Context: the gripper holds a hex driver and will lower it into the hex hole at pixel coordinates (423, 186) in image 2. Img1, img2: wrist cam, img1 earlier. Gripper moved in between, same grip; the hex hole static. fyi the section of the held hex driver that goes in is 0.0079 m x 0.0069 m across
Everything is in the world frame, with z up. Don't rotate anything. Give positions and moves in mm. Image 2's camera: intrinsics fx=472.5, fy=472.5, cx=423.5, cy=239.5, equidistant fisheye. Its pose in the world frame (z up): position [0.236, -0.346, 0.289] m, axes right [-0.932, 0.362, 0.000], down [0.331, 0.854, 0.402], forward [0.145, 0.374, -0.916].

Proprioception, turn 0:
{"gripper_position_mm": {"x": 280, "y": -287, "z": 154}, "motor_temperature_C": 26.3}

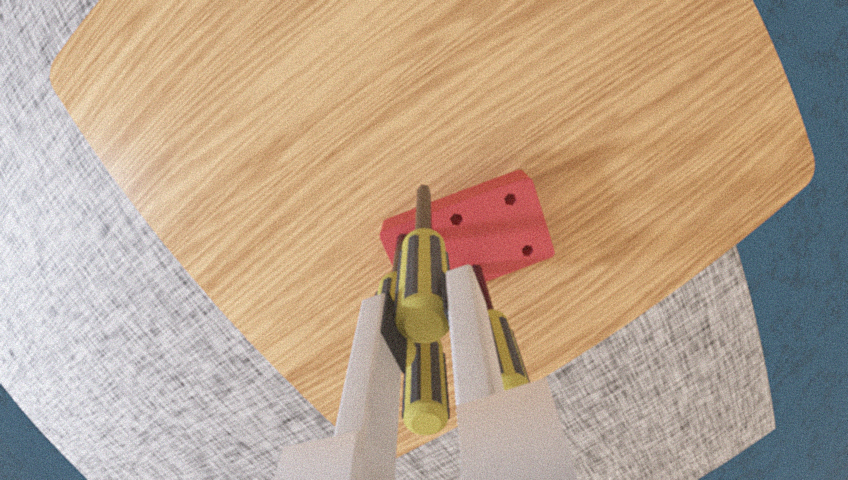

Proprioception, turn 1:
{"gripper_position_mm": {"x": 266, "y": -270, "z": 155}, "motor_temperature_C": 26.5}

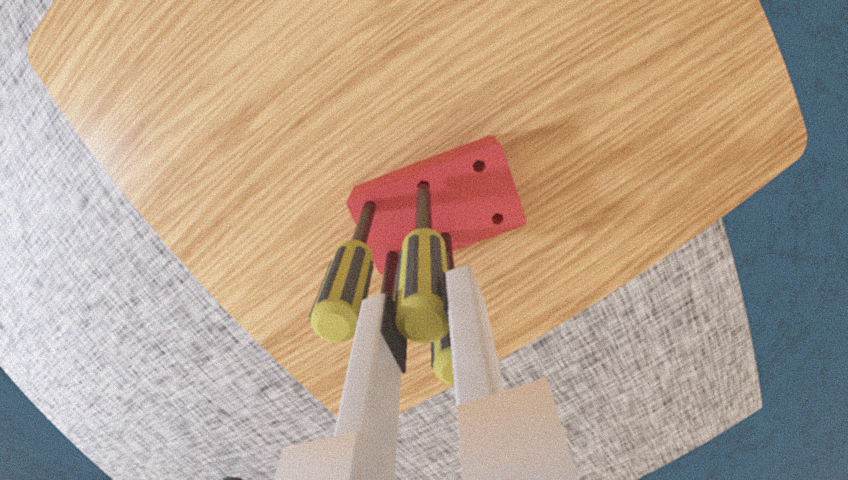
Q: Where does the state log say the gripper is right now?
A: {"x": 266, "y": -270, "z": 155}
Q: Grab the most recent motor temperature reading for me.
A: 26.5 C
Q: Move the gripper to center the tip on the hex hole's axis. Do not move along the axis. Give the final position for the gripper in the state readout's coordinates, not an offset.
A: {"x": 266, "y": -270, "z": 155}
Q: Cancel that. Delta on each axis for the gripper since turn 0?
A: {"x": -14, "y": 17, "z": 1}
